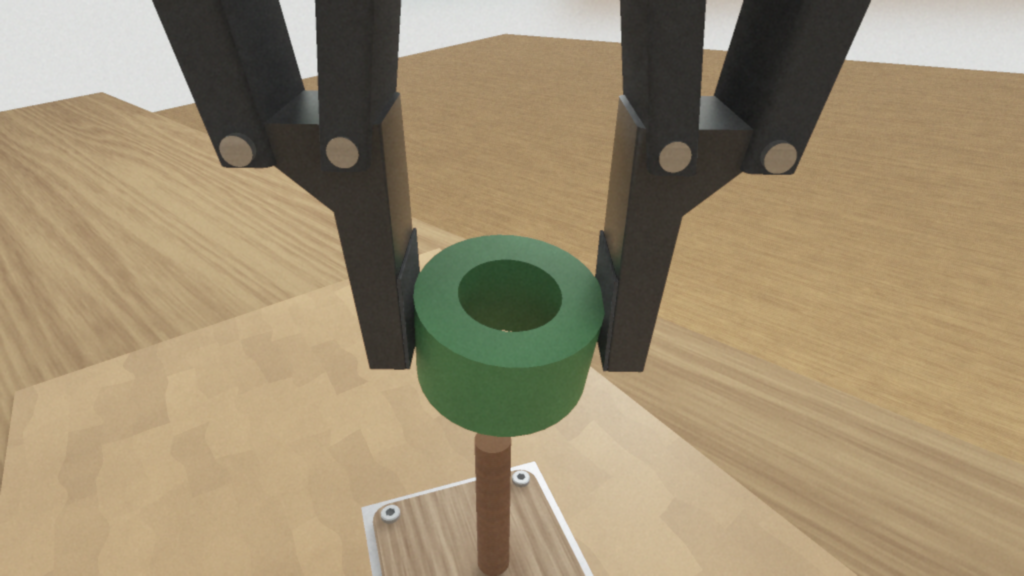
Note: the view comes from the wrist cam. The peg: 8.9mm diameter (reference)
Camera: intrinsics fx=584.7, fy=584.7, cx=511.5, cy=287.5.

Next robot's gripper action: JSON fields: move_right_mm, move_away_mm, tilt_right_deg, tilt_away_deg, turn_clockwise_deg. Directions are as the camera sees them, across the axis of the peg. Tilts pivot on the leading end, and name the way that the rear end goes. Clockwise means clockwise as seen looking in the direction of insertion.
{"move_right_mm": -2.1, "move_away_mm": 5.1, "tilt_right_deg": -4, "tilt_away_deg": 13, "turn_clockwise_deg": 0}

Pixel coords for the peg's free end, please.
(492, 439)

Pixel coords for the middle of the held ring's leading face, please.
(502, 364)

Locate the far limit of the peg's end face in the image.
(492, 426)

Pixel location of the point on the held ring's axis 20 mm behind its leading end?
(509, 296)

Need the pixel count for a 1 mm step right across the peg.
4.1

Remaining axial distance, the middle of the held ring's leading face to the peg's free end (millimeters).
26.4 mm

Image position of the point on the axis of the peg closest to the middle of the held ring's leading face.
(492, 350)

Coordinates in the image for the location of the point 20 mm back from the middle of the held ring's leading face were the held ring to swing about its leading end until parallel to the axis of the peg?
(502, 281)

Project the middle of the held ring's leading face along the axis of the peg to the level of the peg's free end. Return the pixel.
(501, 455)
